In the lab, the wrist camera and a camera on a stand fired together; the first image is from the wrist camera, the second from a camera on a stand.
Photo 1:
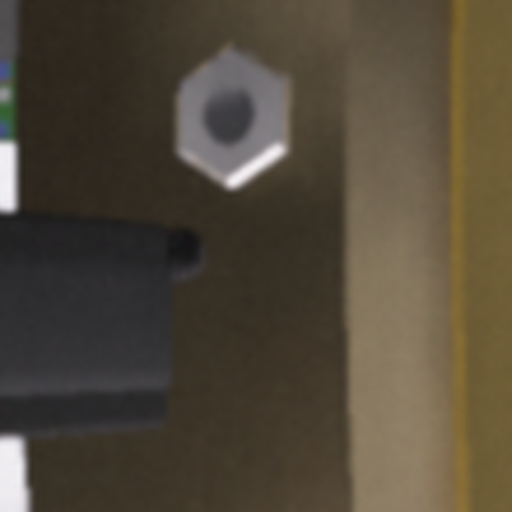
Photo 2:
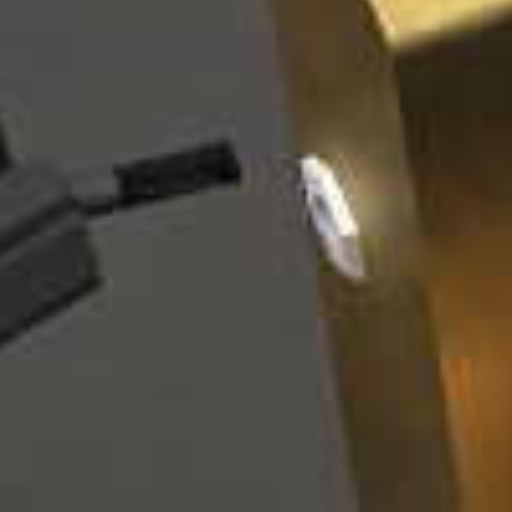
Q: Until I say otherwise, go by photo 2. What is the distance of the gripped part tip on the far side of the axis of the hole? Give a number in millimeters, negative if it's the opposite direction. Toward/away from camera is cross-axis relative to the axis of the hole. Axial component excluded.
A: -7.8

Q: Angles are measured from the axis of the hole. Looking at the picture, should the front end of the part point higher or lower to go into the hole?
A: higher

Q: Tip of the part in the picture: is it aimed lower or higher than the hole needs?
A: lower

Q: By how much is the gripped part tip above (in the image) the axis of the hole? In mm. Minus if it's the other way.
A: 7.3

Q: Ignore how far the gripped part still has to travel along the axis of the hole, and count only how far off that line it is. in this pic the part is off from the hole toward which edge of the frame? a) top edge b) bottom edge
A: a

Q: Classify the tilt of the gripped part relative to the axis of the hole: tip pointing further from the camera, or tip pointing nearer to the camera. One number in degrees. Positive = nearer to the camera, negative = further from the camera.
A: -2
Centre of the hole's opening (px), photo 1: [228, 114]
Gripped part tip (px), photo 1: [183, 252]
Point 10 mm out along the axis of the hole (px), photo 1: [160, 106]
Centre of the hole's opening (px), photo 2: [325, 221]
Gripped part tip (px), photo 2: [234, 160]
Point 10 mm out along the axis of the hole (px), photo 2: [213, 261]
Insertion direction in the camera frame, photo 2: [0.87, -0.35, 0.36]
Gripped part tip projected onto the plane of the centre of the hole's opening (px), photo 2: [310, 133]
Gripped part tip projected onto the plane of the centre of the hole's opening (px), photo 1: [228, 249]
